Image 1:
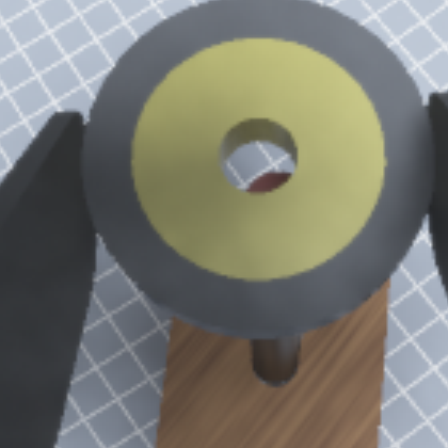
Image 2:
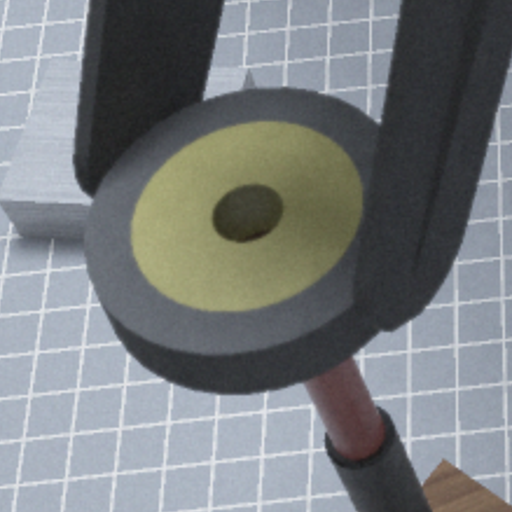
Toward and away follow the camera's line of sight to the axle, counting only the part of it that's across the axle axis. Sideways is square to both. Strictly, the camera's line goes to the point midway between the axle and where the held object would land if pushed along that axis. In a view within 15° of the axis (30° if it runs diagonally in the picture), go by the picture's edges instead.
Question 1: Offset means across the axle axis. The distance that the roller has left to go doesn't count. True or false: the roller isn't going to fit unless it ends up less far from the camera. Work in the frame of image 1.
True
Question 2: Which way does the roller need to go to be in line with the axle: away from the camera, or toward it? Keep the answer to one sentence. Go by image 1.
It needs to go toward the camera.
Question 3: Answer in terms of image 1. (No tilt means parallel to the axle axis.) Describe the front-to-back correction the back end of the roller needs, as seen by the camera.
Leaning away from the camera
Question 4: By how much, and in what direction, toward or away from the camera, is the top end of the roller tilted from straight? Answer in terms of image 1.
4° toward the camera
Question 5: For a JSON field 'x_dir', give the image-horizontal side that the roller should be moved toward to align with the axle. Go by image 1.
right
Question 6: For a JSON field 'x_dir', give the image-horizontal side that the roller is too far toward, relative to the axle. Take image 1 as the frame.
left
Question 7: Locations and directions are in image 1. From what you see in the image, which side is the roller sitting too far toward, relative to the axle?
The left
